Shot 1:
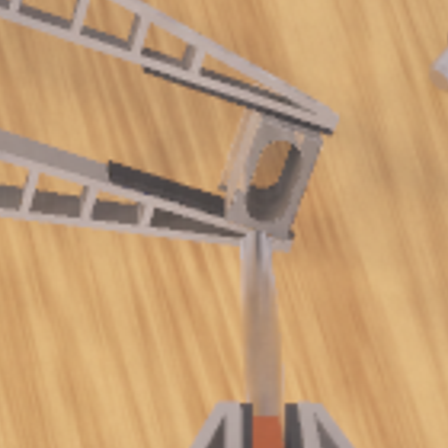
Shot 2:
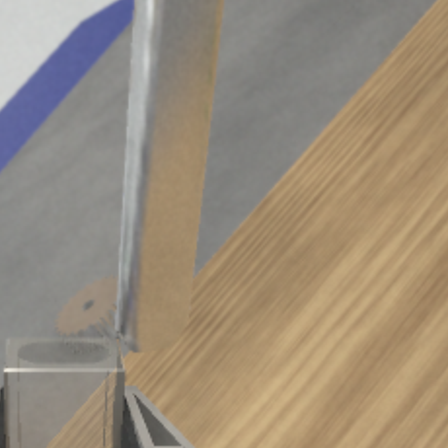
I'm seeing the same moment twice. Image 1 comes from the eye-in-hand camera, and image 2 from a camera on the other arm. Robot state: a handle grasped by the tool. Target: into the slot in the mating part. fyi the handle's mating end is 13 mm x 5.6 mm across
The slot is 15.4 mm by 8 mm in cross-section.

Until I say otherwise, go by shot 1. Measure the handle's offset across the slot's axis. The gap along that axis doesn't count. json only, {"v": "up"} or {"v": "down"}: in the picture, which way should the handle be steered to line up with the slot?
{"v": "up"}
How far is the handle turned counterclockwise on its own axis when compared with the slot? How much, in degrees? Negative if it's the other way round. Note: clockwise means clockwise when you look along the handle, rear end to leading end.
23
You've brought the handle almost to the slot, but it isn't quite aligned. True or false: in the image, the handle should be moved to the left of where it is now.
False
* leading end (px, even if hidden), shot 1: (256, 260)
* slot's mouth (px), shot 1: (273, 182)
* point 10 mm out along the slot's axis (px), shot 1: (275, 192)
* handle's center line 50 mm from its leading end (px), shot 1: (261, 343)
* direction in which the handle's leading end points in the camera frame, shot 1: [0.01, -0.37, 0.93]
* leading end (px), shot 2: (150, 346)
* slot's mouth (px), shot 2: (63, 352)
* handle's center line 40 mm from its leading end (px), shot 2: (171, 92)
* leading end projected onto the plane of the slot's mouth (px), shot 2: (149, 347)
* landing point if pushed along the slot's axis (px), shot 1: (256, 259)
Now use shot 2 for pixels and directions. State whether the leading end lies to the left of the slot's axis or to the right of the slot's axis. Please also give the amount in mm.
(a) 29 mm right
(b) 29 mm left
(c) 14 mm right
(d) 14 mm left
c
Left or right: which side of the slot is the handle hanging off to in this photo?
right
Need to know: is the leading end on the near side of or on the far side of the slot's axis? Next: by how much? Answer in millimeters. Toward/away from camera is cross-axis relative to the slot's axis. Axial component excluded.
far side, 4 mm
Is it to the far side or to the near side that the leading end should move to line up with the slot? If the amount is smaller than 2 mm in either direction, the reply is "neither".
near side
